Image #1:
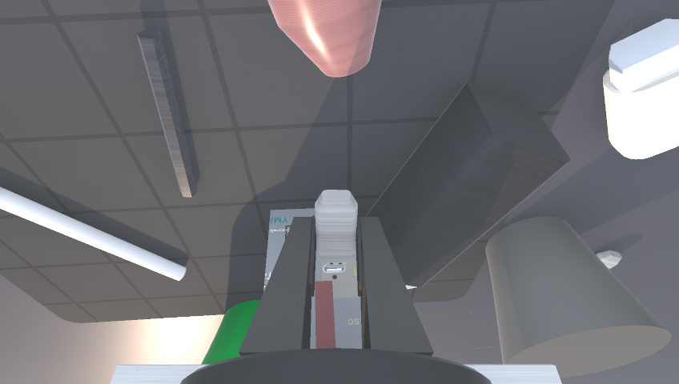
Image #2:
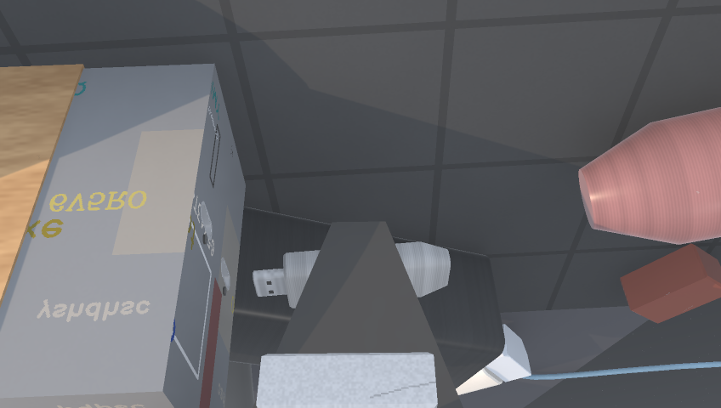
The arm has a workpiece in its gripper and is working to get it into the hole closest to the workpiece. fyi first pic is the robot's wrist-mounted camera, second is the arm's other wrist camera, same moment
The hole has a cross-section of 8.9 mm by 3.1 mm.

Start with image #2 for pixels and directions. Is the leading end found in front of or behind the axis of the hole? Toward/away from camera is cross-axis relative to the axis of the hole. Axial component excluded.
In front
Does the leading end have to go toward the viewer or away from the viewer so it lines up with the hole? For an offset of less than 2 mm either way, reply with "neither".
neither
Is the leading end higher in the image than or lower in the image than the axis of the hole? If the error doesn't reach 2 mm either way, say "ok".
Lower
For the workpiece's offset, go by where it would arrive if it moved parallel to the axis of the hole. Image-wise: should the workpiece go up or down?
Up
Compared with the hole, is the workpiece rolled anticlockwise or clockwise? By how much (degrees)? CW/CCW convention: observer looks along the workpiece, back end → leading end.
Clockwise, 3.0°
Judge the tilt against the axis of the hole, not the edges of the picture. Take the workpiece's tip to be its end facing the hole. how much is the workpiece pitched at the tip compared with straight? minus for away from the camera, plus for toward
+1.9°
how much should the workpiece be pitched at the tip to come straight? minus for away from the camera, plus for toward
-1.9°
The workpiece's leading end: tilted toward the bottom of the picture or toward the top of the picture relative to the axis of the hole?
Down
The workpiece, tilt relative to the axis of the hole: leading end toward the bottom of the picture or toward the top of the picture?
Down
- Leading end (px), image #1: (335, 265)
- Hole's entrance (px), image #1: (334, 268)
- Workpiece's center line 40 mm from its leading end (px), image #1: (336, 200)
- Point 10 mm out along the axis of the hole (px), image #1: (334, 256)
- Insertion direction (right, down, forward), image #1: [0.00, 0.68, 0.74]
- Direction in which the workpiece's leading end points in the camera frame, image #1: [0.00, 0.72, 0.70]
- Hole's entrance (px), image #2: (225, 274)
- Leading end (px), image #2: (255, 284)
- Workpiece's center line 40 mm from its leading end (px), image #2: (434, 268)
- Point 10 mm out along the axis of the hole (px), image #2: (270, 272)
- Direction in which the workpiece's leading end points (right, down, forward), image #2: [-1.00, 0.08, -0.05]
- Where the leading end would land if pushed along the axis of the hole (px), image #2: (224, 285)
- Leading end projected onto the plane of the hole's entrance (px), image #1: (335, 273)
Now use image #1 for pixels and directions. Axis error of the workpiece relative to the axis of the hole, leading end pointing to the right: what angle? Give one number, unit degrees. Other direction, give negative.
-0.1
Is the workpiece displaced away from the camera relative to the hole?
No
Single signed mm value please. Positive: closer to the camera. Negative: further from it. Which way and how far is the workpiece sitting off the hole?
3
